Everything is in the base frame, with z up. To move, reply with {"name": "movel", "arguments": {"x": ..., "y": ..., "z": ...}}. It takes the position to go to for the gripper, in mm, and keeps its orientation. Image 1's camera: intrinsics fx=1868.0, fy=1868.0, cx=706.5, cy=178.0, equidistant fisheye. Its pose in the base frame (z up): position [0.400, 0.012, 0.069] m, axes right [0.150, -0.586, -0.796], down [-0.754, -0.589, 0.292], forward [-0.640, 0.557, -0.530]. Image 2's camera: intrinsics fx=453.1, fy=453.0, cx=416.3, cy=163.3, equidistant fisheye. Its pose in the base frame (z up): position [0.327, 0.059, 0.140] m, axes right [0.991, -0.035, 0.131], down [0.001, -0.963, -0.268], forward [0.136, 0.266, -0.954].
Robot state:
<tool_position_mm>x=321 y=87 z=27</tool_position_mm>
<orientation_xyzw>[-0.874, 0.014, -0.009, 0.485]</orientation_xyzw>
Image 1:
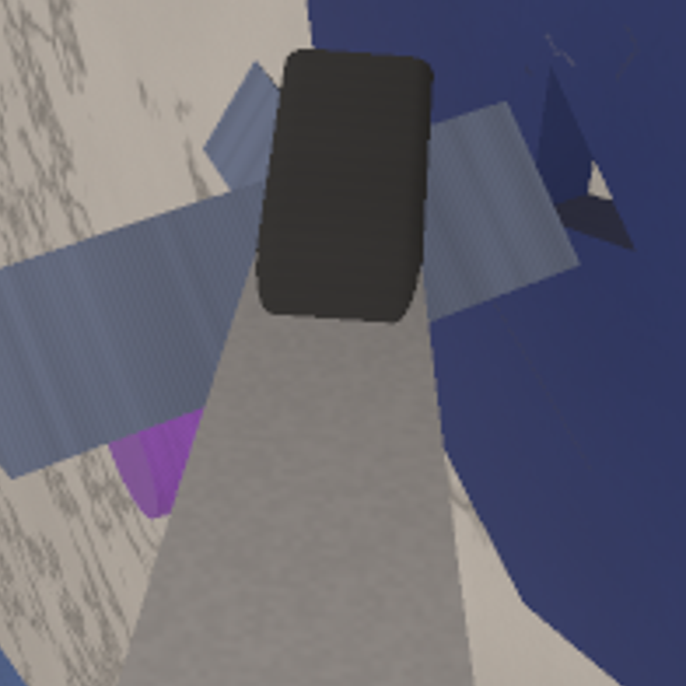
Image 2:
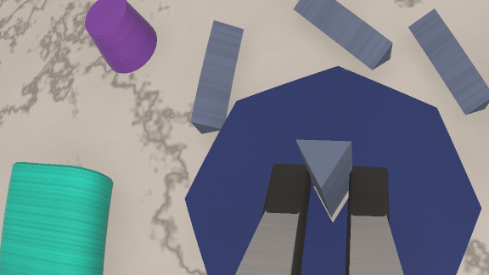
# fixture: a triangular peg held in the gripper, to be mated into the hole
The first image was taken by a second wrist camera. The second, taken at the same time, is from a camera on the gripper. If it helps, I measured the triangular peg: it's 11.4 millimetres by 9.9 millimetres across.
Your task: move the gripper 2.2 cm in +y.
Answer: {"name": "movel", "arguments": {"x": 321, "y": 109, "z": 27}}

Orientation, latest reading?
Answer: [-0.874, 0.014, -0.009, 0.485]

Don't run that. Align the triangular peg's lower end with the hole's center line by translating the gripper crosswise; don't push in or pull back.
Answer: {"name": "movel", "arguments": {"x": 321, "y": 87, "z": 27}}
